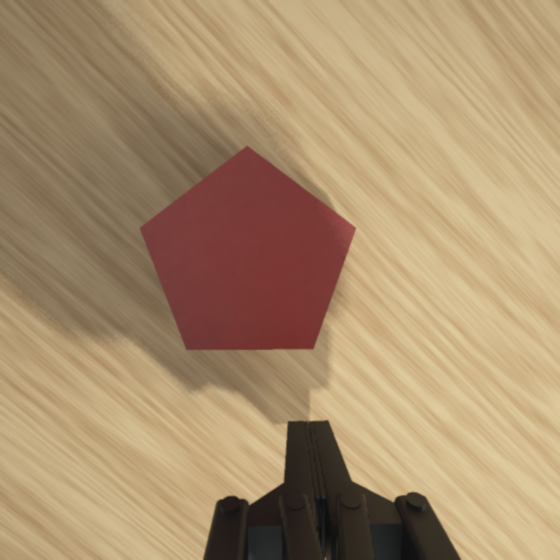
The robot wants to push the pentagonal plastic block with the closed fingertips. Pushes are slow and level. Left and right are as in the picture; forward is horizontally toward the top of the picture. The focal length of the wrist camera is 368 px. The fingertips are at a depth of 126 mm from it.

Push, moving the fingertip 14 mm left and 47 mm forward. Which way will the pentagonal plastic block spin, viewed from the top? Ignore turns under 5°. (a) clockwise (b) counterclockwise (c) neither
c
